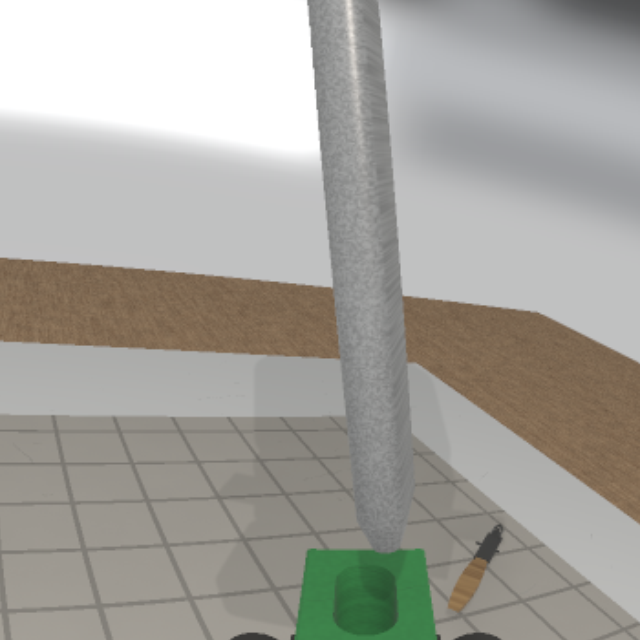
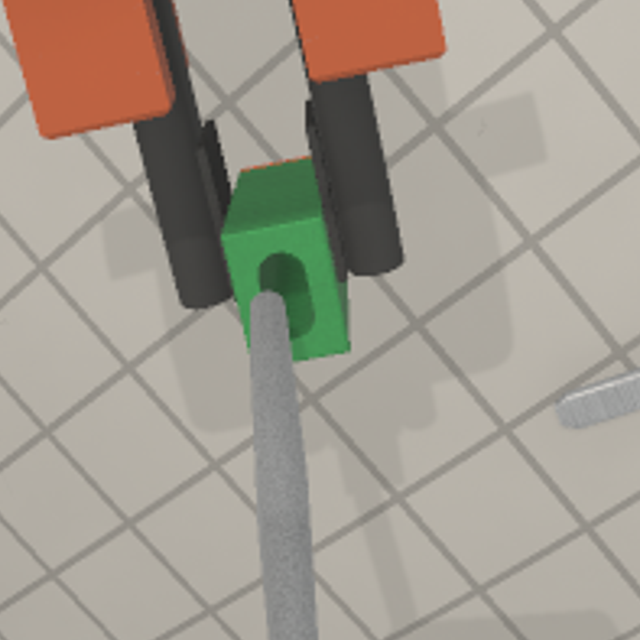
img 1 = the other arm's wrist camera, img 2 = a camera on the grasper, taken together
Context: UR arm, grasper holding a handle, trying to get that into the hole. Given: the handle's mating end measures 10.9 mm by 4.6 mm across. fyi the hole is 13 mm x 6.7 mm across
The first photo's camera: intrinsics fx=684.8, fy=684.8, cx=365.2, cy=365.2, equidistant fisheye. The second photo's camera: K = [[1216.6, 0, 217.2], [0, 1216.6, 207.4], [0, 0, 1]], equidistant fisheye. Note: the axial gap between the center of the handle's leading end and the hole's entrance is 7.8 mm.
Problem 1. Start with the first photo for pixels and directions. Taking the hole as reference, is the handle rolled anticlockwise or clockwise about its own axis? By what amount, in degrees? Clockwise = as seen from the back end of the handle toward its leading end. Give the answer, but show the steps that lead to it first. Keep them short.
Across its leading end, its midline runs from x=376, y=535 to x=403, y=536
Matched to the hole, that would run from x=376, y=536 to x=403, y=534
So it's rolled about 12° clockwise
Final answer: 12 degrees clockwise

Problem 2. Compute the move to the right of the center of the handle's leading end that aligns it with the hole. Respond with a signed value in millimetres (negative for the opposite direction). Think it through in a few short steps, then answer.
Leading end at x=389, y=535, hole at x=365, y=597
Gap along the axis ≈ 7.8 mm
Pushed straight in, it lands at x=388, y=597
Its miss has a component of 22.9 px to the right
Scale that way ≈ 9.38 px/mm
Offset = 22.9 / 9.38 = 2.4 mm
Final answer: -2.4

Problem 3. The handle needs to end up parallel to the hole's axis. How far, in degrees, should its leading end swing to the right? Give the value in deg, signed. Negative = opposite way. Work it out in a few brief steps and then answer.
Leading end at x=389, y=535
30 mm back along its center line: x=365, y=235
If it were straight, that would be at x=393, y=234
The difference has a component of 28.5 px to the left
At about 11.46 px/mm, that's 28.5 / 11.46 = 2.5 mm
Its back end leans asin(2.5 / 30) = 5° that way, so its leading end points to the right
Final answer: -5
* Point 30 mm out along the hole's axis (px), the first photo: x=365, y=321
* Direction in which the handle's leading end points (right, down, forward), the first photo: [0.08, 0.95, 0.30]
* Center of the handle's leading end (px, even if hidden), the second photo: x=266, y=320
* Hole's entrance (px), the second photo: x=286, y=296
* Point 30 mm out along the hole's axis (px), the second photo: x=277, y=385
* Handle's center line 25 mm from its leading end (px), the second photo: x=273, y=395
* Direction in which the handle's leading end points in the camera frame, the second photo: [0.01, -0.26, 0.97]
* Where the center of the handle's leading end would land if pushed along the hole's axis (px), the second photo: x=269, y=299
